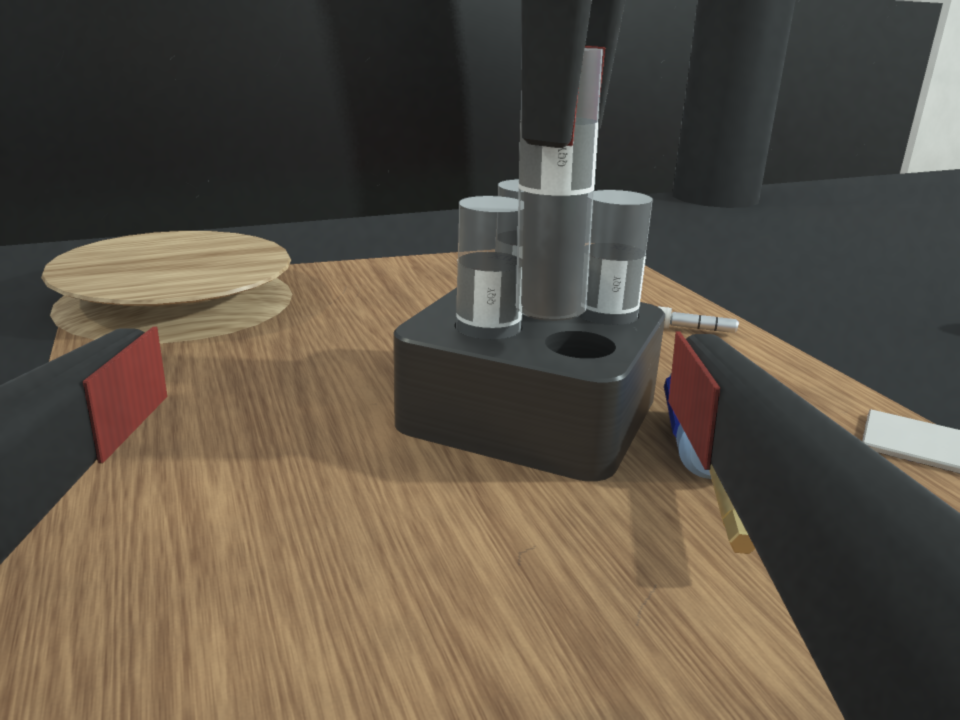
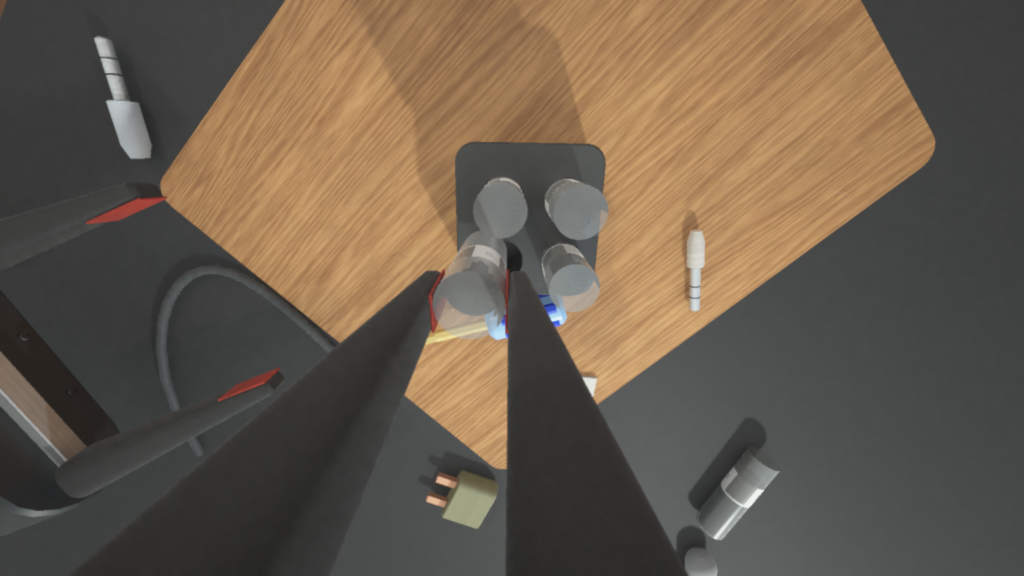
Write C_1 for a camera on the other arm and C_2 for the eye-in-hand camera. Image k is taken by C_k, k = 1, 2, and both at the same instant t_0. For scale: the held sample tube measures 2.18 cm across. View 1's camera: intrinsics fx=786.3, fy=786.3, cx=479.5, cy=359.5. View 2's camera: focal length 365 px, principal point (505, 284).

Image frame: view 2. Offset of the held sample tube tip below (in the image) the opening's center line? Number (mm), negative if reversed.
-8.4
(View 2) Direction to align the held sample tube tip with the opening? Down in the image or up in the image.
Down
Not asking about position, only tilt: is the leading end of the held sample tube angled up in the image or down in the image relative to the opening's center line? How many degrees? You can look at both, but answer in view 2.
2° down
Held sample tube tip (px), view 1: (550, 309)
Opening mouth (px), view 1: (580, 344)
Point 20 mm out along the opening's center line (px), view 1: (585, 285)
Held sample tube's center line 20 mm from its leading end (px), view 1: (553, 246)
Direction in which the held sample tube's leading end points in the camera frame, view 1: [-0.01, 0.92, 0.40]
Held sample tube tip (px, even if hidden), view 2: (484, 251)
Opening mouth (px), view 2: (501, 261)
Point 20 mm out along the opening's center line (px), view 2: (500, 272)
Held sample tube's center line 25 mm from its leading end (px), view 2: (481, 264)
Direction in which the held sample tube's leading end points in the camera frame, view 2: [0.01, -0.30, 0.95]
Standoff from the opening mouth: 13.0 mm
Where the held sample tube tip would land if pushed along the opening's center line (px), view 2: (486, 245)
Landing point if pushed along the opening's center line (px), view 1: (547, 348)
